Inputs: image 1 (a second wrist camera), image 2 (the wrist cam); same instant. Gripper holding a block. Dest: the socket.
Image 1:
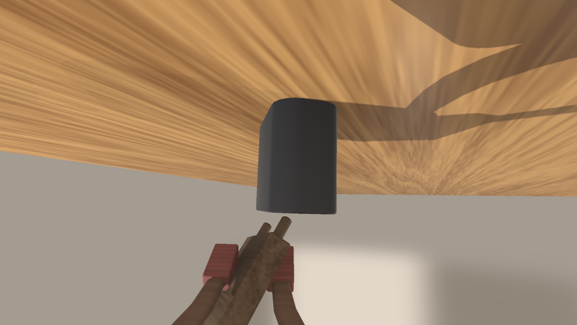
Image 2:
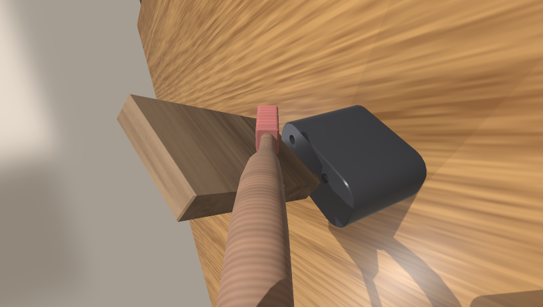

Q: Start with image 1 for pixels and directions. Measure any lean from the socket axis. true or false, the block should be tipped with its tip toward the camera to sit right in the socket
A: true
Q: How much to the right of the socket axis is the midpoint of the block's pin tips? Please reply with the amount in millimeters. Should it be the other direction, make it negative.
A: -0.2
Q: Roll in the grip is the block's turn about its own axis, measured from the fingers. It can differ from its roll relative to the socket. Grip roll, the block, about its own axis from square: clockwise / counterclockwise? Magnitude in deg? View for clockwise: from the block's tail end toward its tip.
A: 24 deg clockwise
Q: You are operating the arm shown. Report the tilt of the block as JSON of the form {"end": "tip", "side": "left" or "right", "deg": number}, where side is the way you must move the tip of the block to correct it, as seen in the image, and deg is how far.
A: {"end": "tip", "side": "left", "deg": 28}
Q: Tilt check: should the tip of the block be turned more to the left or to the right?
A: left
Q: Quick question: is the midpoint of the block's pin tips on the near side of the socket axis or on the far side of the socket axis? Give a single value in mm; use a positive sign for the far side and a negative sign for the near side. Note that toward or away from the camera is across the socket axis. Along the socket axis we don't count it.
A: 2.1
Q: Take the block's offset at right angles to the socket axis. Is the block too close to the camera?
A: No.
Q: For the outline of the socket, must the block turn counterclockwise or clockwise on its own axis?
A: counterclockwise
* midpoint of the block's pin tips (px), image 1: (277, 221)
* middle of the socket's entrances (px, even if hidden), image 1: (277, 211)
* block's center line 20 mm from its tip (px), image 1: (251, 266)
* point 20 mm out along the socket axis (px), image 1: (276, 262)
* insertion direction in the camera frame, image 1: [0.03, -0.99, 0.15]
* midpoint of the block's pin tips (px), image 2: (296, 157)
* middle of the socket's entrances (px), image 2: (307, 158)
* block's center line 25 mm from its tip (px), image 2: (258, 156)
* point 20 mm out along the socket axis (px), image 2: (263, 172)
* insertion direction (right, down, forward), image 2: [0.87, -0.26, 0.42]
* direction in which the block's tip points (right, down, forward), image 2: [0.57, 0.03, 0.82]
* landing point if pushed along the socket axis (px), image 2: (304, 155)
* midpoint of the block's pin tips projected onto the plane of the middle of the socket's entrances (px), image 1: (277, 211)
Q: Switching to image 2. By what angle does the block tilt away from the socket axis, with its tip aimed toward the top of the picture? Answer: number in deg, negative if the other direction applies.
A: -9
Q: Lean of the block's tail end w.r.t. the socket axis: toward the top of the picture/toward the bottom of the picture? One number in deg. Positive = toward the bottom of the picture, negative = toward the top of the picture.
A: -9
